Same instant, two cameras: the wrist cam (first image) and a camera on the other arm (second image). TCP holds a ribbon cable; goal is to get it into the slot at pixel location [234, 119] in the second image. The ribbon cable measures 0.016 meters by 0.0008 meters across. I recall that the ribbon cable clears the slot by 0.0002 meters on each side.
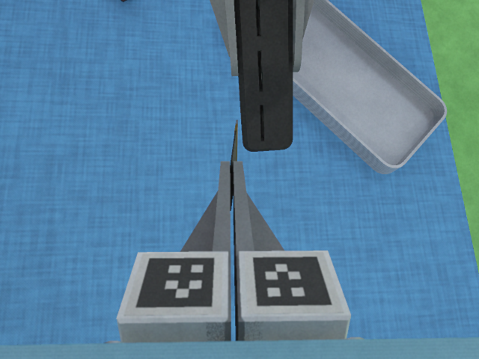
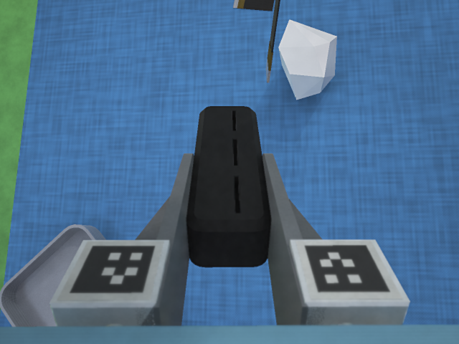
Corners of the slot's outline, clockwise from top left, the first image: (259, 105), (262, 105), (264, 141), (261, 141)
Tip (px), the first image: (236, 138)
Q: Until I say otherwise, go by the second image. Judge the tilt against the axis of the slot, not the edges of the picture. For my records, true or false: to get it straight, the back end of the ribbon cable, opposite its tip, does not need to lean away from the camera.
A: True
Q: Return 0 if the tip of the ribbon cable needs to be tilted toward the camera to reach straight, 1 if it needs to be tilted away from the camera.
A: 1
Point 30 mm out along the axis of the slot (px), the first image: (268, 150)
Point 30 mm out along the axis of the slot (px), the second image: (235, 39)
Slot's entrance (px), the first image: (262, 123)
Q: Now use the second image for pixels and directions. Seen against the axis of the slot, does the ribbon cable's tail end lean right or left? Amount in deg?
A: Right, 4°
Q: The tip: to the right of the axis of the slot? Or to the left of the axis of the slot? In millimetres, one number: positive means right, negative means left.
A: 11.4
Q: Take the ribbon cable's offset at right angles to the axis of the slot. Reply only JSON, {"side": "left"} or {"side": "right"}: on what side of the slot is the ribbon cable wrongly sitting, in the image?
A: {"side": "right"}
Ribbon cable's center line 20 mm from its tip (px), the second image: (275, 14)
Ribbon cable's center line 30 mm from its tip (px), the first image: (232, 177)
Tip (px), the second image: (267, 75)
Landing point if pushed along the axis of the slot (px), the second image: (264, 120)
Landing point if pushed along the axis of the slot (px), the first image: (236, 123)
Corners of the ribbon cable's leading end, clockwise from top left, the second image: (265, 68), (267, 68), (269, 82), (266, 82)
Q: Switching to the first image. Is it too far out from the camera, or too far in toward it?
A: Too far in toward the camera, 1.8 mm.
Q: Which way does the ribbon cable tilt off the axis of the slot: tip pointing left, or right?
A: Right
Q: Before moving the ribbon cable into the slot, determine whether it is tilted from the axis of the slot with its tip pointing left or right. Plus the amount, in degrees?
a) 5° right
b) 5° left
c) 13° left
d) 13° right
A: a
